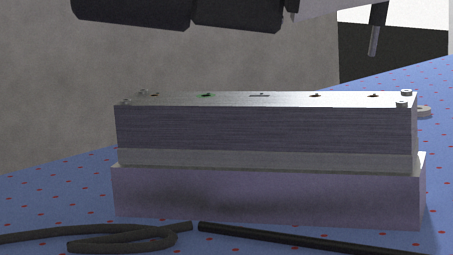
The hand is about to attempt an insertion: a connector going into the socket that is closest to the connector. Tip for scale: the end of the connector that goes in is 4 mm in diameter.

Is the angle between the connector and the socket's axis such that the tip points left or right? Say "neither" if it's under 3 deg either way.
Left

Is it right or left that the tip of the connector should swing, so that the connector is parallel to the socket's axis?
Right

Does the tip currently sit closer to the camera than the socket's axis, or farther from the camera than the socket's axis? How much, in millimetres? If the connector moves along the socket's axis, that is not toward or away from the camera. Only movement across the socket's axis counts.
Hard to tell from this view: somewhere between 2.0 mm closer and 9.0 mm farther. I'd look again from closer, or from another side.

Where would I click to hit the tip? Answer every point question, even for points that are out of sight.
(371, 56)

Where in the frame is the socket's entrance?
(373, 96)

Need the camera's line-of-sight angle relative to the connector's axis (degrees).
79 deg

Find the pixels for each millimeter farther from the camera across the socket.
0.4

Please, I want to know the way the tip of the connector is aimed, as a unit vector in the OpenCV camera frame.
[-0.12, 0.95, 0.29]

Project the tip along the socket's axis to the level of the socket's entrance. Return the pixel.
(372, 94)
